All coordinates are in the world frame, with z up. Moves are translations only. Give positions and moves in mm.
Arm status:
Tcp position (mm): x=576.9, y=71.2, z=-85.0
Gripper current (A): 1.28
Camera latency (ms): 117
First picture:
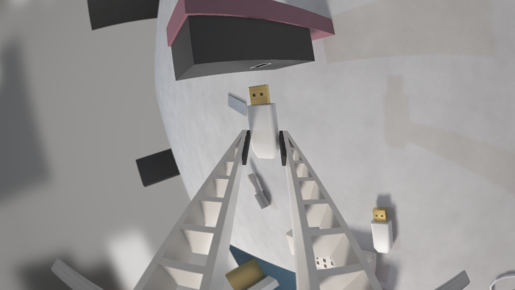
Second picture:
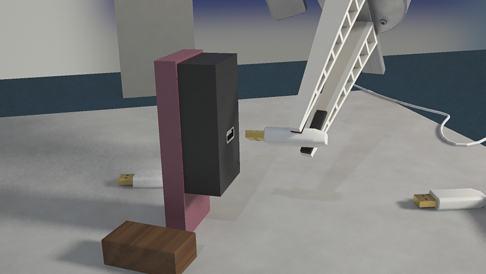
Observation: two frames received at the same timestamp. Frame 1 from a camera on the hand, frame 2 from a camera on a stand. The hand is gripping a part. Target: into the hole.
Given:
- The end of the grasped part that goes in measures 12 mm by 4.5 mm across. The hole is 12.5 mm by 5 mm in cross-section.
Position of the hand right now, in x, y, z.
x=576.9, y=71.2, z=-85.0
